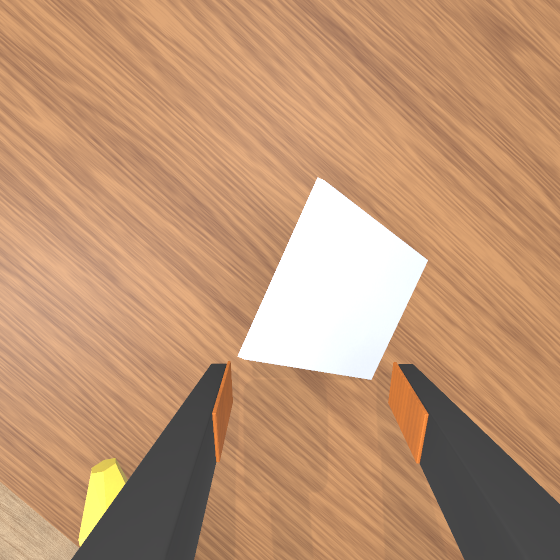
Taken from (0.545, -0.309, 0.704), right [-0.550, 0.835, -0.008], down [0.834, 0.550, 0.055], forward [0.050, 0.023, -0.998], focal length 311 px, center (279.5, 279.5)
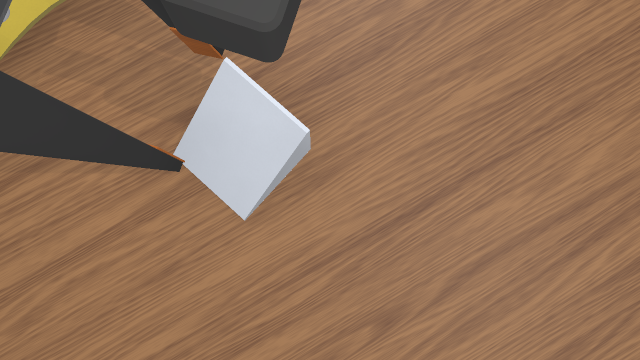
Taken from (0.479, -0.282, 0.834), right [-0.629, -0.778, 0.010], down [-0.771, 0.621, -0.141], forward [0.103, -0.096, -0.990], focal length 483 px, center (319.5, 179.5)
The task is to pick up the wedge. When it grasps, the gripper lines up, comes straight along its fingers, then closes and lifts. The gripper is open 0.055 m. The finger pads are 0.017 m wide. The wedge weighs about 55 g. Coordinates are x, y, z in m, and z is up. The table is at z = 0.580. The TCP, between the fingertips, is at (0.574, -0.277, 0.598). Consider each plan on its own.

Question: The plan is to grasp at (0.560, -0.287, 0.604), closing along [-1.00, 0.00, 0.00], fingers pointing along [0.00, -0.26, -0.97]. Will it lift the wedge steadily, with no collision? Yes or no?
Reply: No

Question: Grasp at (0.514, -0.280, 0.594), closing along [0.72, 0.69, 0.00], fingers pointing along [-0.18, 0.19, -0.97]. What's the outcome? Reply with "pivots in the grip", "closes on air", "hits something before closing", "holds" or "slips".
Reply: slips

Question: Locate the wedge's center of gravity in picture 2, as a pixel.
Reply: (248, 136)
